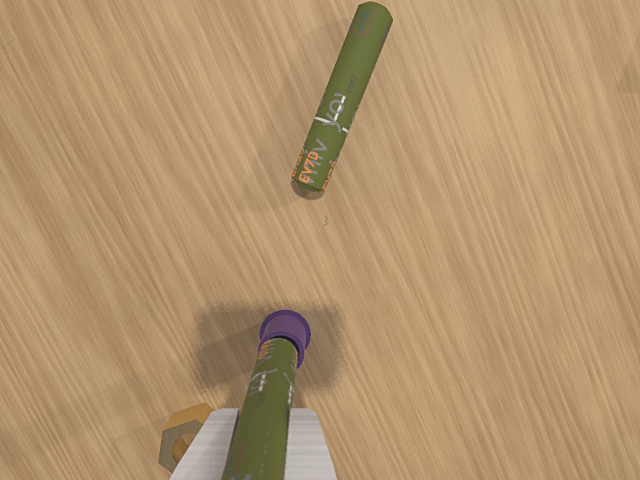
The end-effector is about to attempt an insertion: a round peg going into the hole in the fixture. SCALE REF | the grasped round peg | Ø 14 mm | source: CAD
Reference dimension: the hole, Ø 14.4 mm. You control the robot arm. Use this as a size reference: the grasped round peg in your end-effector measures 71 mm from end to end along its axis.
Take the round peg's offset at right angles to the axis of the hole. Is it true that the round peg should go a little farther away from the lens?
Yes

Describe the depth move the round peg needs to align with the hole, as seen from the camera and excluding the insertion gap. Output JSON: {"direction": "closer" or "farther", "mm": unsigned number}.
{"direction": "farther", "mm": 3.4}

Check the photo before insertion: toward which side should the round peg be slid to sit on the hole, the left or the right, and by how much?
The right, 0.9 mm

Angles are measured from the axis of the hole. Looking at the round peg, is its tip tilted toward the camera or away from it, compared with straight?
toward

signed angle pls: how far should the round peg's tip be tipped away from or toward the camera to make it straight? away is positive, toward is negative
+3°
